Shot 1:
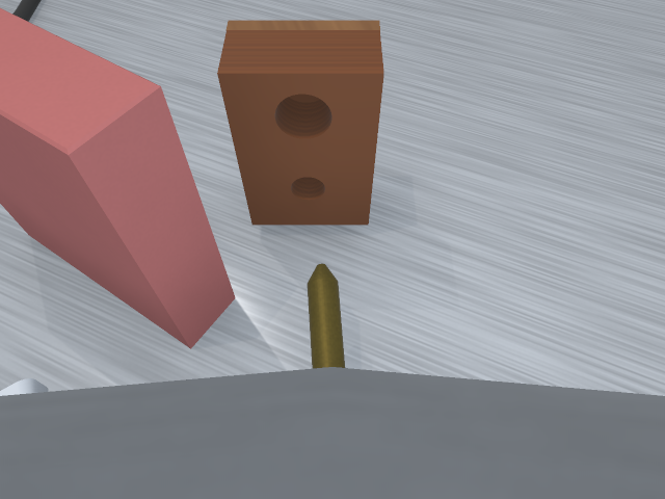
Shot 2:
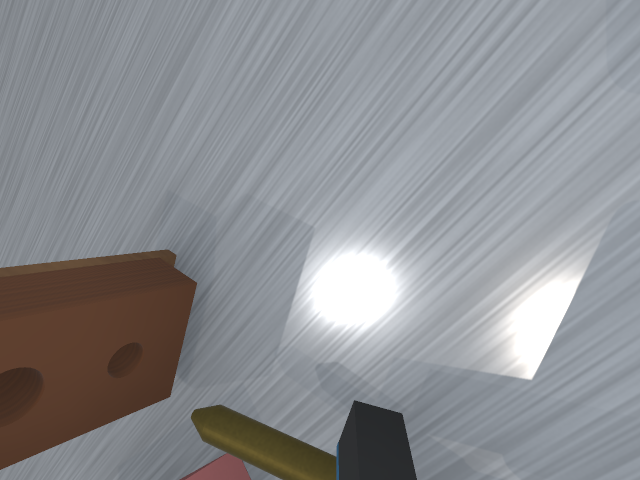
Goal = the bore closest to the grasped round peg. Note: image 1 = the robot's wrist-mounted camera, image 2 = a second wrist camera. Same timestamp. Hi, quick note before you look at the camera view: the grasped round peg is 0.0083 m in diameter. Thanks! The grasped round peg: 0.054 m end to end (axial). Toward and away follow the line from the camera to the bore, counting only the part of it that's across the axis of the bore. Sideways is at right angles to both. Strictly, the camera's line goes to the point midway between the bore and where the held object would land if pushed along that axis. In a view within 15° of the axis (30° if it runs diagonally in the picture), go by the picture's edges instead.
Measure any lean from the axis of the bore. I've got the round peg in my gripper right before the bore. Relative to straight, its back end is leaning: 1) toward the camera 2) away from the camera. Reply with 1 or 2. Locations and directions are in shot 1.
2
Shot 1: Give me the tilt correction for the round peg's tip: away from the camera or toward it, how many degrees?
Away from the camera, 15°
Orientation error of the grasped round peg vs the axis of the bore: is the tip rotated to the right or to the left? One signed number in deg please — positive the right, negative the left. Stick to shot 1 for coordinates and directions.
-5
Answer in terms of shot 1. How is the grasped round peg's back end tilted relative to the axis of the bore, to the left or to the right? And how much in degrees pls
right, 5 degrees
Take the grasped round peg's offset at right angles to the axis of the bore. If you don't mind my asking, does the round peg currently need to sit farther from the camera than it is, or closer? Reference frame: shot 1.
farther
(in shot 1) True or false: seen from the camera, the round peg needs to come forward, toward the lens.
False
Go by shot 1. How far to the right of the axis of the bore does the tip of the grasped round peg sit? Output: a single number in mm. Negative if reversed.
+4
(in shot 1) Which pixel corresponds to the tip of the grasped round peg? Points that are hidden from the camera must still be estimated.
(321, 265)
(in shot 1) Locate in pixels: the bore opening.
(308, 188)
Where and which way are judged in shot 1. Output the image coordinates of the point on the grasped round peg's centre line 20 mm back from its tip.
(326, 339)
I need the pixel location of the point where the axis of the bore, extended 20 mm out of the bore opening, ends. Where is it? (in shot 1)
(306, 241)
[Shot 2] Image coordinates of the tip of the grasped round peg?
(193, 414)
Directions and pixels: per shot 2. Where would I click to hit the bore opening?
(126, 360)
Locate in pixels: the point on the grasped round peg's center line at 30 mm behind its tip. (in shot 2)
(315, 470)
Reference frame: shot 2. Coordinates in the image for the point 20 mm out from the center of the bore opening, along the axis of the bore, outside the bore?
(173, 403)
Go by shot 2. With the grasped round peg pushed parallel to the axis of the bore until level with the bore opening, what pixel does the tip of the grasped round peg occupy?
(120, 348)
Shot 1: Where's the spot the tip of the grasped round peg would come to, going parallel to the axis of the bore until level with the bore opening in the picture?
(322, 183)
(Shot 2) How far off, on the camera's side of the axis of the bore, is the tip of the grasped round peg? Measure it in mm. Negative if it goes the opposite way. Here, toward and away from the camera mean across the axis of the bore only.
+5
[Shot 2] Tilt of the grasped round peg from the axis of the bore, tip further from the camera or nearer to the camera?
nearer
